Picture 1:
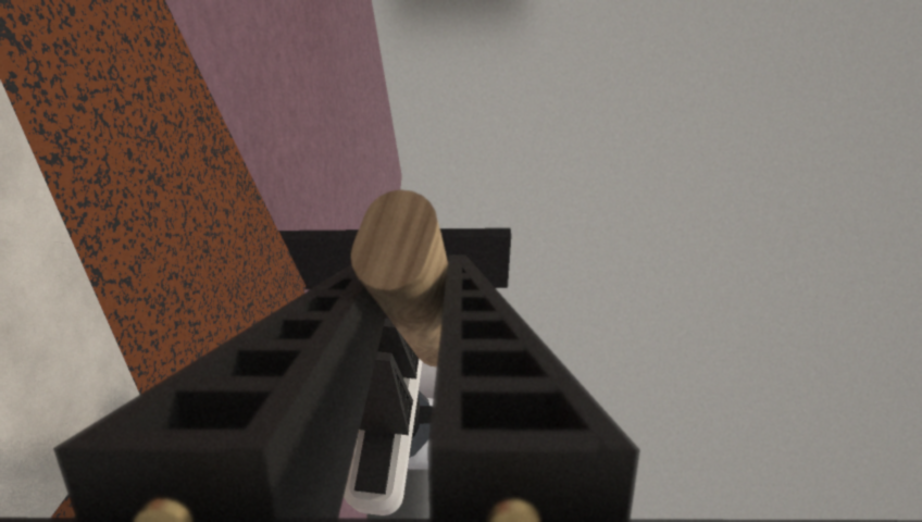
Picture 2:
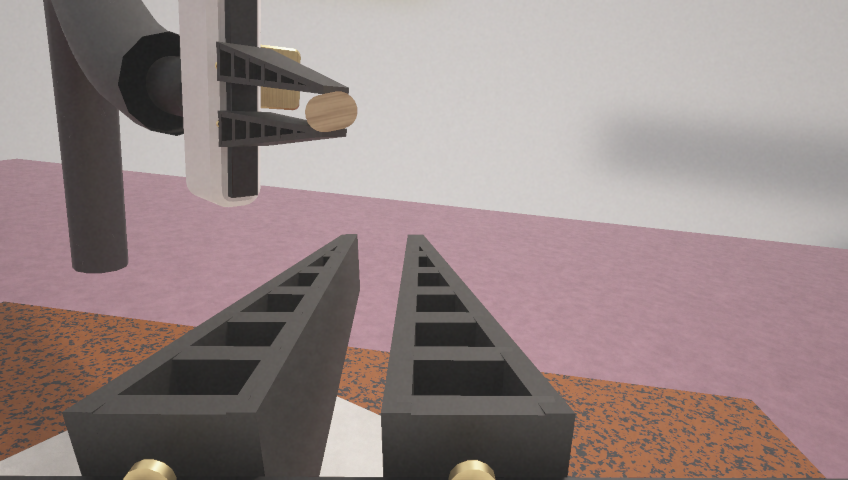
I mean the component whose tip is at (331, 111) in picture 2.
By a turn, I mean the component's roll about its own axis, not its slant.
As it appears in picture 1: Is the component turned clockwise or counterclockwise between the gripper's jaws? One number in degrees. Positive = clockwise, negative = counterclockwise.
16
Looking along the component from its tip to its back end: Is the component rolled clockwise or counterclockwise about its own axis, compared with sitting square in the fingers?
counterclockwise
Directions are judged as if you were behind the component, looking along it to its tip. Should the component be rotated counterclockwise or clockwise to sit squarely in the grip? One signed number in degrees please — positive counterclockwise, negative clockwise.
16
